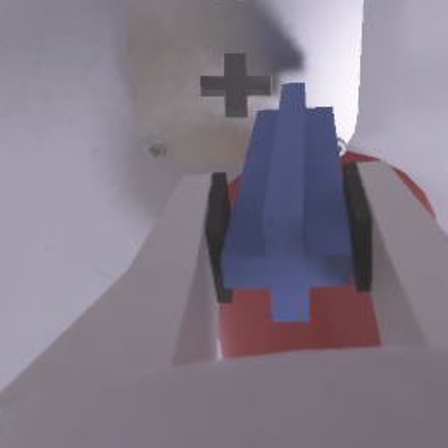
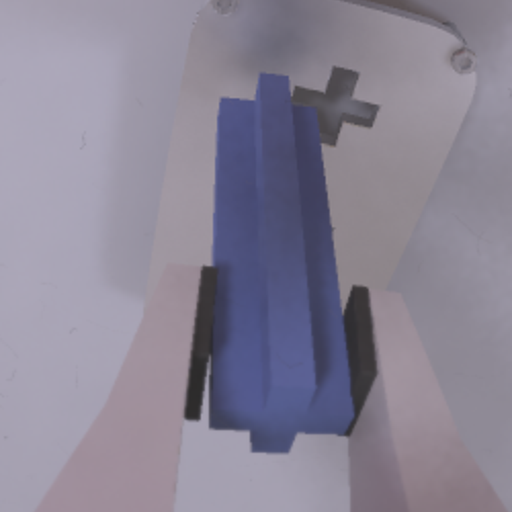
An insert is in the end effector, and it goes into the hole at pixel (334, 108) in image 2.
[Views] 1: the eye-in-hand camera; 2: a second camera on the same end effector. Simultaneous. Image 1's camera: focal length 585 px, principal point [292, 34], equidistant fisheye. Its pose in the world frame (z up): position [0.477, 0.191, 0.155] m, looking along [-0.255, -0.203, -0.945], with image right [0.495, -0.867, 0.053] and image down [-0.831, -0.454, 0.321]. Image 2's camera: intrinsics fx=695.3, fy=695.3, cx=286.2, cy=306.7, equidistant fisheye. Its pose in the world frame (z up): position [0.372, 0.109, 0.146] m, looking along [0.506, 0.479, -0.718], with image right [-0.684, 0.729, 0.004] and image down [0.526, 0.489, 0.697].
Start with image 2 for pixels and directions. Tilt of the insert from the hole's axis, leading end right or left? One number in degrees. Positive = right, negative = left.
-2
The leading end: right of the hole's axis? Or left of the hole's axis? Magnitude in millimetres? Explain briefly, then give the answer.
Leading end at [266, 113], hole at [334, 108]
Gap along the axis ≈ 14.4 mm
Pushed straight in, it lands at [267, 82]
Its miss has a component of 65.4 px left
Scale that way ≈ 4.59 px/mm
Offset = 65.4 / 4.59 = 14.2 mm
Final answer: 14.2 mm left
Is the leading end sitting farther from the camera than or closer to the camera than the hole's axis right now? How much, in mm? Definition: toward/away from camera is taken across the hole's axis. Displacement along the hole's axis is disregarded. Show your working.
Image 2: leading end at [266, 113], hole at [334, 108]
Image 1: leading end at [295, 118], hole at [235, 86]
Let g be the gap along the axis, d the offset away from image 2's camera, and s the offset to the right in image 2
s ≈ -14.2 mm
In image 2 it looks -0.8 mm out along the axis: 0.47 g + 0.88 d + 0.09 s = -0.8
In image 1 it looks 6.7 mm out along the axis: 0.41 g - 0.84 d + 0.37 s = 6.7
Solving: g = 14.5 mm, d = -7.2 mm
Final answer: 7.2 mm closer
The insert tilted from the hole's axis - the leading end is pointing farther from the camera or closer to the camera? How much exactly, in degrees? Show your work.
If it were straight, the insert would be seen about 28° from end-on
It's seen about 37° from end-on
Its rear end leans 37 - 28 = 9° farther from the camera, so its leading end points closer to the camera
Final answer: 9 degrees closer
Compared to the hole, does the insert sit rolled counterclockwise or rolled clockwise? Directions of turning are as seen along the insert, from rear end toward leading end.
Counterclockwise
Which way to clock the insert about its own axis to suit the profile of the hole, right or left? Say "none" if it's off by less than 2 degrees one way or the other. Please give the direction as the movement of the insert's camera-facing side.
Right
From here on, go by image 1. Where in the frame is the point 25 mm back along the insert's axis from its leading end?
[293, 157]
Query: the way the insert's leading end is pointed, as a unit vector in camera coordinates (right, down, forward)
[0.02, -0.19, 0.98]
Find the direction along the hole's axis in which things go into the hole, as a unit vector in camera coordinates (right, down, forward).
[-0.05, -0.32, 0.95]
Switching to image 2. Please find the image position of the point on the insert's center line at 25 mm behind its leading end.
[270, 199]
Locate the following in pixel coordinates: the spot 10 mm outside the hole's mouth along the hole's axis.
[337, 130]
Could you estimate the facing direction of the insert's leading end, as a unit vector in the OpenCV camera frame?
[-0.05, -0.79, 0.61]
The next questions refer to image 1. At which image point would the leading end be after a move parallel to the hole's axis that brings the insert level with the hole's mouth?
[292, 95]
